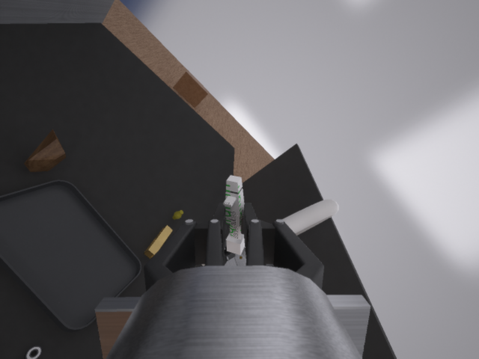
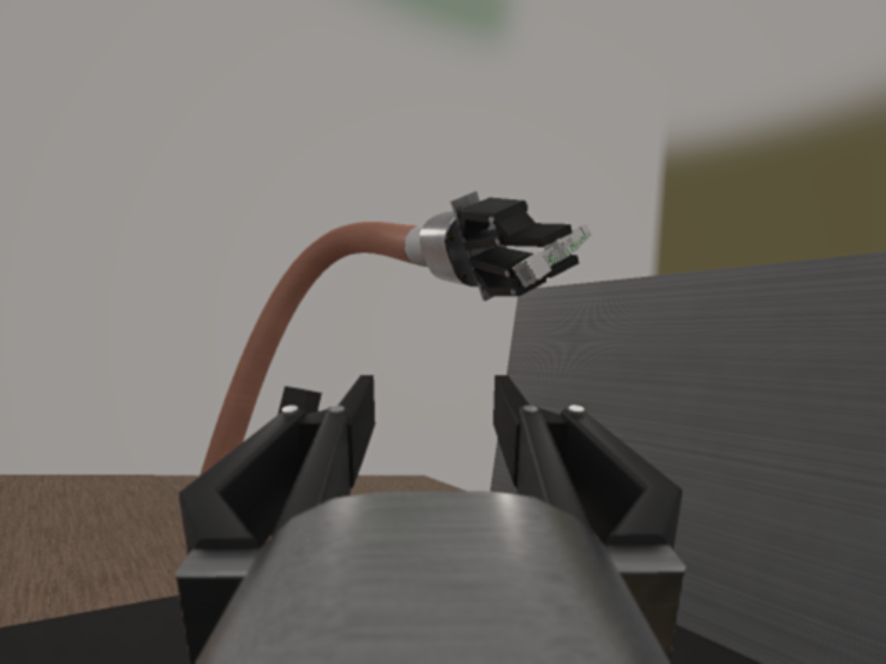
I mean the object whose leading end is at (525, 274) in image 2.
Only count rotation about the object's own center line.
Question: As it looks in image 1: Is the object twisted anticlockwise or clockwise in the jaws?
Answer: Clockwise
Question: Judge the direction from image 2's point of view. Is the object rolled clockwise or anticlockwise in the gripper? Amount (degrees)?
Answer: 22 degrees anticlockwise
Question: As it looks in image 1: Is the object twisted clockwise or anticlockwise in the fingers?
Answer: Clockwise
